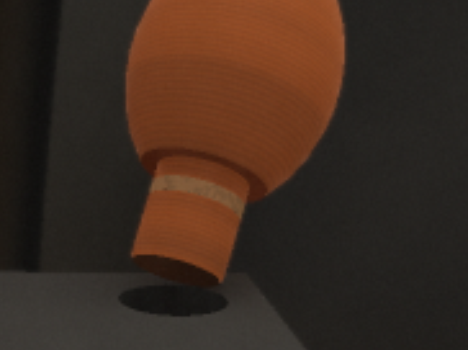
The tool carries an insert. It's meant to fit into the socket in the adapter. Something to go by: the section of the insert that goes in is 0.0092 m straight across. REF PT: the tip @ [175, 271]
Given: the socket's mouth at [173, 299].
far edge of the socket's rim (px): [173, 285]
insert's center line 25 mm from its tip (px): [244, 34]
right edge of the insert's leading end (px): [219, 282]
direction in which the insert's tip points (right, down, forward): [-0.28, 0.95, -0.12]
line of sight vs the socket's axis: 74°
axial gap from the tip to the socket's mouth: 2.4 mm
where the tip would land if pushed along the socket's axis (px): [174, 295]
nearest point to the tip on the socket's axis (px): [174, 275]
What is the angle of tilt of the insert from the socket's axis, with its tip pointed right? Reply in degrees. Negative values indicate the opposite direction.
-13
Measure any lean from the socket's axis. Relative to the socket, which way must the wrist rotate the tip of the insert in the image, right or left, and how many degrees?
Right, 13 degrees
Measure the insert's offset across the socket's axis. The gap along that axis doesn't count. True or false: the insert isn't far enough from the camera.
False
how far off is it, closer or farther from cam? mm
farther, 1.6 mm
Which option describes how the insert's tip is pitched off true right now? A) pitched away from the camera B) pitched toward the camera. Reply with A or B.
B
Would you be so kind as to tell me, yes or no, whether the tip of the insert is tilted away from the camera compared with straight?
No
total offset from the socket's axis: 1.6 mm
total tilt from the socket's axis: 31°
